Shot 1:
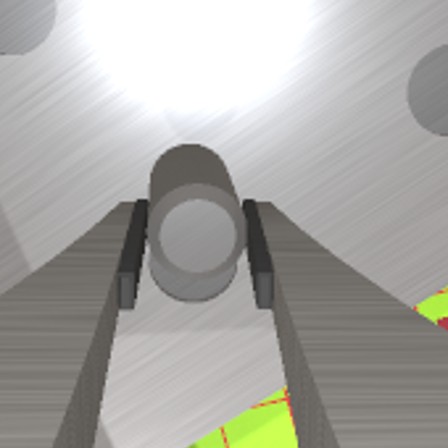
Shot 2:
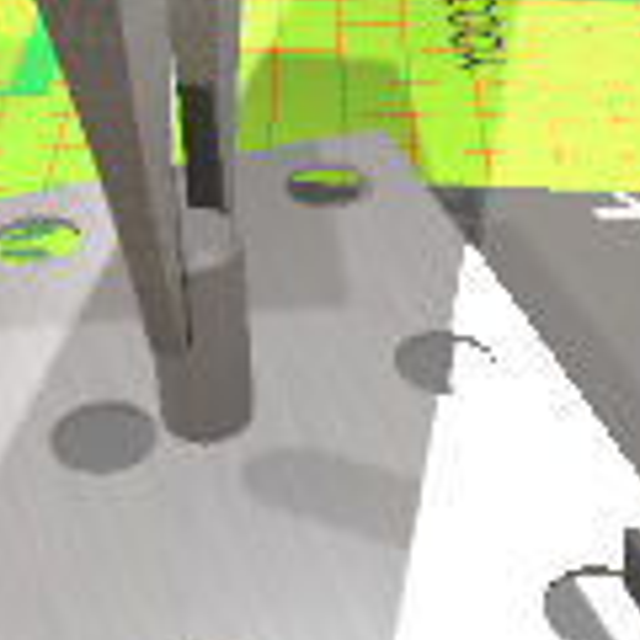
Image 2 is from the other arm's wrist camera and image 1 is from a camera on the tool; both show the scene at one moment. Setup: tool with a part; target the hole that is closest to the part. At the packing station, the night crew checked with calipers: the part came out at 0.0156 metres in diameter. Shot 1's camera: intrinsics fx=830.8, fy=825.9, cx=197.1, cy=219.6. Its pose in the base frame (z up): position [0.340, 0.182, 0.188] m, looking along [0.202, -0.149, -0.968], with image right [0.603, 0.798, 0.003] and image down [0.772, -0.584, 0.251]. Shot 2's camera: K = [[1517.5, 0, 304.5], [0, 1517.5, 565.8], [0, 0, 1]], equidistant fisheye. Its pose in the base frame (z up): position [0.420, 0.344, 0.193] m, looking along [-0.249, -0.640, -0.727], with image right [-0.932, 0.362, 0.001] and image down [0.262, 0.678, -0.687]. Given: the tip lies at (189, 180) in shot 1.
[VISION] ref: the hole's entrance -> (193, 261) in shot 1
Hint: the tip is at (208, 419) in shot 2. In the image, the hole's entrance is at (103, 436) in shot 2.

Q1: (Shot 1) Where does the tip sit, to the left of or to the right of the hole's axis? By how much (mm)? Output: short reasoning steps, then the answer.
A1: Tip at (189, 180), hole at (193, 261)
Gap along the axis ≈ 7.6 mm
Pushed straight in, it lands at (189, 173)
Its miss has a component of 3.5 px to the left
Scale that way ≈ 4.78 px/mm
Offset = 3.5 / 4.78 = 0.7 mm
Answer: left, 0.7 mm
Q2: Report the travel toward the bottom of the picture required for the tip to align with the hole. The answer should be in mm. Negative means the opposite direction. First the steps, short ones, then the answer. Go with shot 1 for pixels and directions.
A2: Tip at (189, 180), hole at (193, 261)
Gap along the axis ≈ 7.6 mm
Pushed straight in, it lands at (189, 173)
Its miss has a component of 88.4 px toward the top of the picture
Scale that way ≈ 4.61 px/mm
Offset = 88.4 / 4.61 = 19.2 mm
Answer: 19.2
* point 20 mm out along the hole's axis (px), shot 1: (193, 293)
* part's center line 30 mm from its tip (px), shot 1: (195, 220)
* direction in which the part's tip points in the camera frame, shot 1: [-0.04, -0.26, 0.96]
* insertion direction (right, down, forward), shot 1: [0.00, -0.25, 0.97]
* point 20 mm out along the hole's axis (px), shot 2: (93, 345)
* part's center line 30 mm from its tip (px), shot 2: (195, 277)
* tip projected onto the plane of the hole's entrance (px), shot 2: (210, 453)
